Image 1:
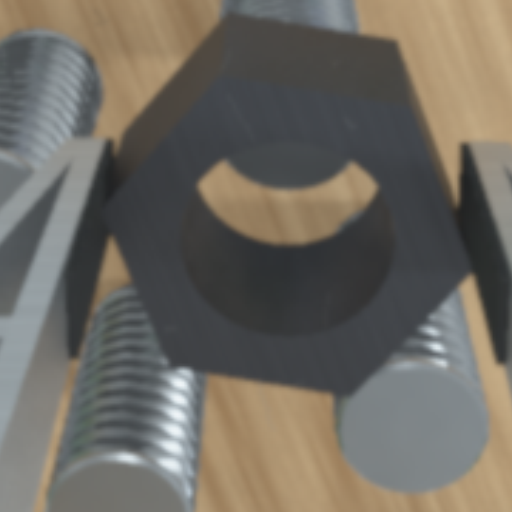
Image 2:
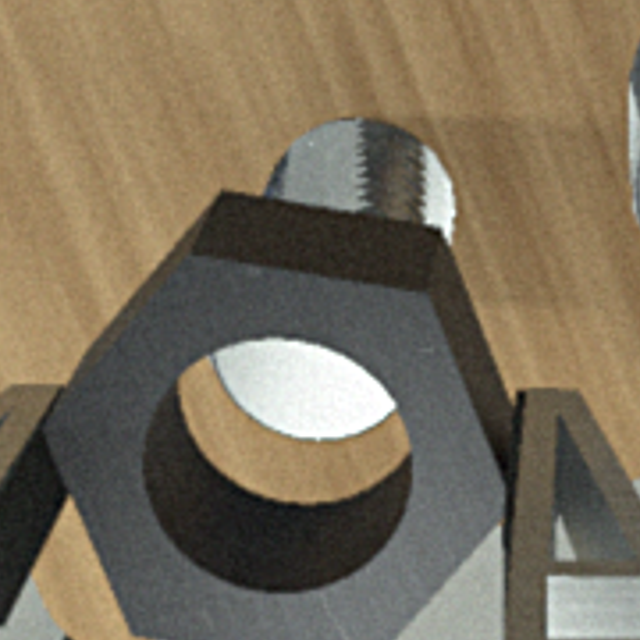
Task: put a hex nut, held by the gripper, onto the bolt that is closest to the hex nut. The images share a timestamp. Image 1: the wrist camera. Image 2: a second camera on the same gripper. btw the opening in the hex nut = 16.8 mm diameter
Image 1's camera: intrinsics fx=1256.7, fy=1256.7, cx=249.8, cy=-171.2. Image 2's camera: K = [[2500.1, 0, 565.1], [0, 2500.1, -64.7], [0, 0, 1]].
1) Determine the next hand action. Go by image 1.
It's lined up and straight, so slide it straight on.
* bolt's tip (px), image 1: (288, 119)
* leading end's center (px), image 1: (287, 158)
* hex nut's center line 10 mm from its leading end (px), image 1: (287, 217)
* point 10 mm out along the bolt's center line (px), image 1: (288, 171)
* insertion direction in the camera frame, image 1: [0.03, -0.22, 0.97]
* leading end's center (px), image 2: (303, 386)
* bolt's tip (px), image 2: (316, 341)
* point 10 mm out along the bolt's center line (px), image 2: (298, 395)
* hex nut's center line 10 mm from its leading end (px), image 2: (284, 445)
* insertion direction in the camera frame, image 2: [0.02, -0.20, 0.98]
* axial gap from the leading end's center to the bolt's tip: 8.0 mm
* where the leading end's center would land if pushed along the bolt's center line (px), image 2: (317, 343)
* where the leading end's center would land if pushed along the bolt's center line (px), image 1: (287, 118)
